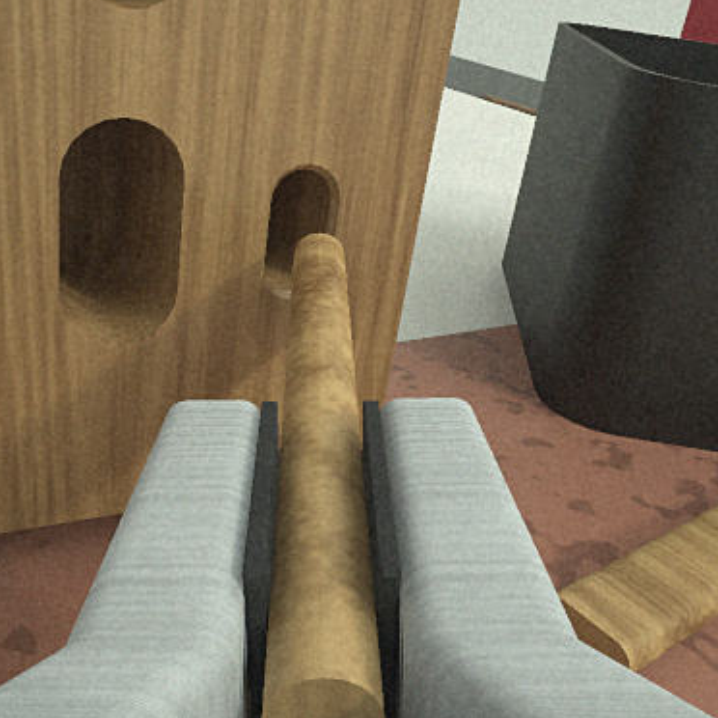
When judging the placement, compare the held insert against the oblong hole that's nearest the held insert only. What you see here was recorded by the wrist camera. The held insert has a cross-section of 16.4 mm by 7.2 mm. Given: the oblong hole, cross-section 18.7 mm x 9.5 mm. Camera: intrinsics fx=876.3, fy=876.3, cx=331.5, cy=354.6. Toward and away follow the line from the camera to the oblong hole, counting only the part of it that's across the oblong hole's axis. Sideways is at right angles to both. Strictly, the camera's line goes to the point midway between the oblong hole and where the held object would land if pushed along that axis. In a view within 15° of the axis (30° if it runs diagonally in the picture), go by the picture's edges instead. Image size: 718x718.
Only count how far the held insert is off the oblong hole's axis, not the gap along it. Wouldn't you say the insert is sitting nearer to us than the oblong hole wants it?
No
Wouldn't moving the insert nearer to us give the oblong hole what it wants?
Yes
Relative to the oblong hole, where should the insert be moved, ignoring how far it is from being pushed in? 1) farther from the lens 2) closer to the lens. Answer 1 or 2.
2
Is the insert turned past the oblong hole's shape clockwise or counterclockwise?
counterclockwise
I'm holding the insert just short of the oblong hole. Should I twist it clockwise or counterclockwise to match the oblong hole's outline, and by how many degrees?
Clockwise, 8 degrees.
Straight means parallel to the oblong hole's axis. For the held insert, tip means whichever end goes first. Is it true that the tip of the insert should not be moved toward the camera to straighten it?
No
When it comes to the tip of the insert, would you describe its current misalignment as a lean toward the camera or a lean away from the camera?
Away
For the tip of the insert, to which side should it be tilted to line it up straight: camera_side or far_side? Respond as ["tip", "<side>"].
["tip", "camera_side"]
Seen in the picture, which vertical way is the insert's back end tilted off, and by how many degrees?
Down, 15°
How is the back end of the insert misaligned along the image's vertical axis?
Tilted down
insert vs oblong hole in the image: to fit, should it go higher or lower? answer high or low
high
